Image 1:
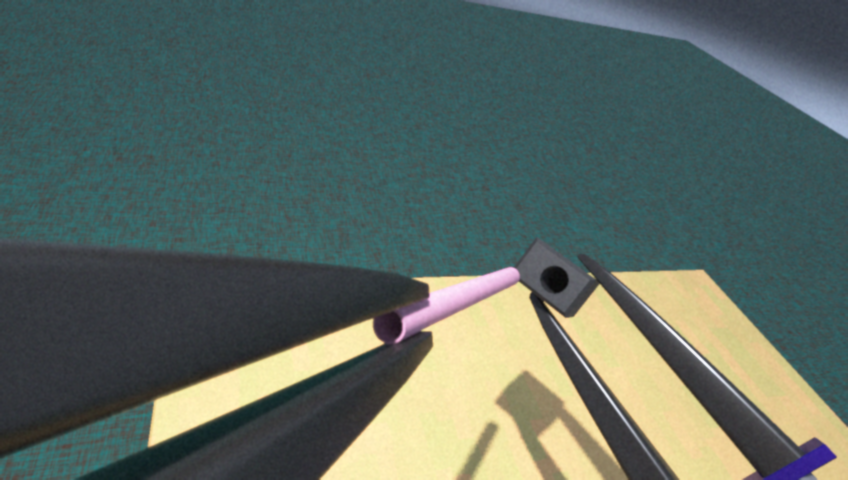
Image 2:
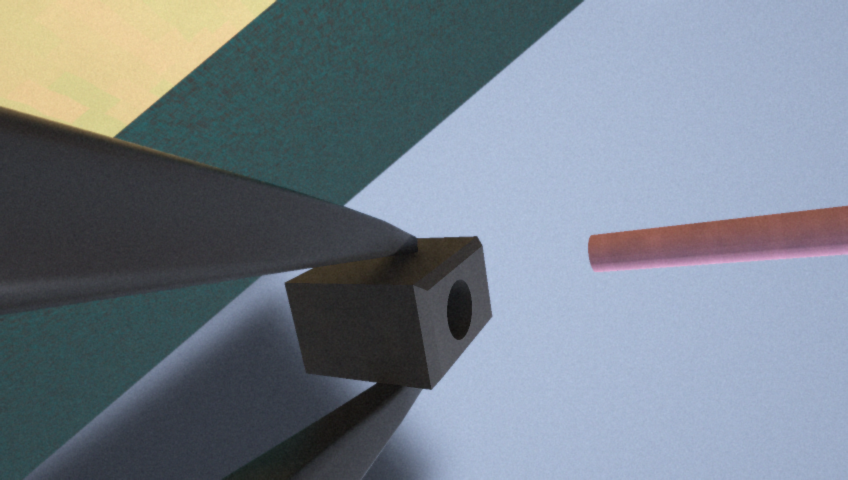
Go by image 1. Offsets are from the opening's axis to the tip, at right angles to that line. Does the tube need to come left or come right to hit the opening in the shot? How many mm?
Right, 16 mm
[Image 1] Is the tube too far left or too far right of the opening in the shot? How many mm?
Left, 16 mm
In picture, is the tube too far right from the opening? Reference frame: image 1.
No
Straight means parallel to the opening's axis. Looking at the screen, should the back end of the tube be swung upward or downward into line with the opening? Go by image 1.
upward
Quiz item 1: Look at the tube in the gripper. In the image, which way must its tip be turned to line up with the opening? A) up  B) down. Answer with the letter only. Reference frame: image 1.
B
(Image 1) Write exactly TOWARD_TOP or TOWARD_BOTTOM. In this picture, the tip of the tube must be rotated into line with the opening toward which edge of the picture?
TOWARD_BOTTOM
